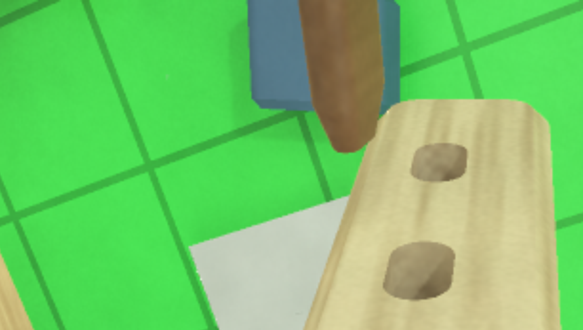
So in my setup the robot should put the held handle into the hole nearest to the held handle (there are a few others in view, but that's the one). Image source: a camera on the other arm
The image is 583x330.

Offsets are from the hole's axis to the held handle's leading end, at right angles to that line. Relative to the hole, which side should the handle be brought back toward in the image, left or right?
Right
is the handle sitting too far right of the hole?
no
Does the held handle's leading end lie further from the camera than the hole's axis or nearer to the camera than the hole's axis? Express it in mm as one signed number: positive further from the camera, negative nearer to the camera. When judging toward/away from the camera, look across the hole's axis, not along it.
5.8
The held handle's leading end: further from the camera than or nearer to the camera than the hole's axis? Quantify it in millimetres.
Further, 5.8 mm
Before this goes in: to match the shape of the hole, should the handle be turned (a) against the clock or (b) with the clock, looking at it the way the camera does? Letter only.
a
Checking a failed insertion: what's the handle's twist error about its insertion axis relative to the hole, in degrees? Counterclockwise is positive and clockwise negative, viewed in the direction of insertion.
-15°
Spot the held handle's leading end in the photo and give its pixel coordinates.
(354, 141)
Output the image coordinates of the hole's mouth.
(420, 269)
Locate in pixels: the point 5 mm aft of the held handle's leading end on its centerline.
(347, 78)
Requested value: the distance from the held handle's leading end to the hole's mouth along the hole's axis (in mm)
9.0 mm
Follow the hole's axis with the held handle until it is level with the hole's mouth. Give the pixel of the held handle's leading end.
(366, 242)
